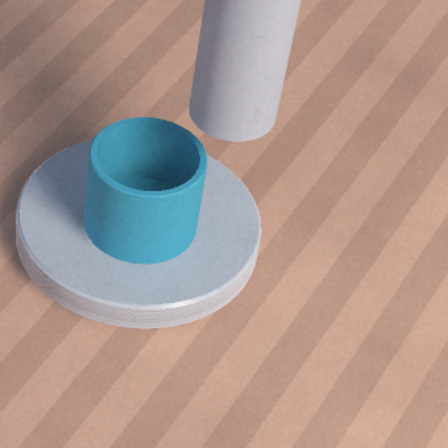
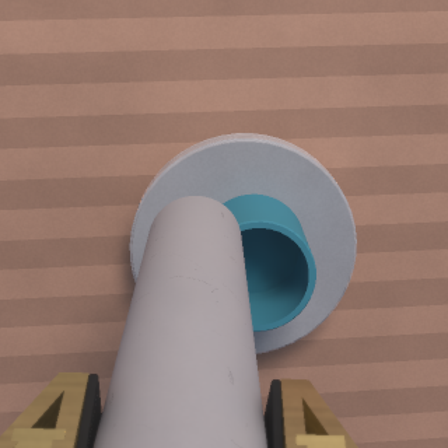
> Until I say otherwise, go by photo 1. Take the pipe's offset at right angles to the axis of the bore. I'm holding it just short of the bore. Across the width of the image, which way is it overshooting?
To the right.
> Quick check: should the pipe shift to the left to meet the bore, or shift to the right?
It should shift to the left.
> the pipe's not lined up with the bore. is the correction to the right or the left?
to the left
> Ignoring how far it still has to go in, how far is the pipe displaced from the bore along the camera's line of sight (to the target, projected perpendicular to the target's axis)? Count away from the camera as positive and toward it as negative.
+8.6 mm
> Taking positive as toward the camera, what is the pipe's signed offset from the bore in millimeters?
-8.6 mm
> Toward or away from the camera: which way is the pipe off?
Away from the camera
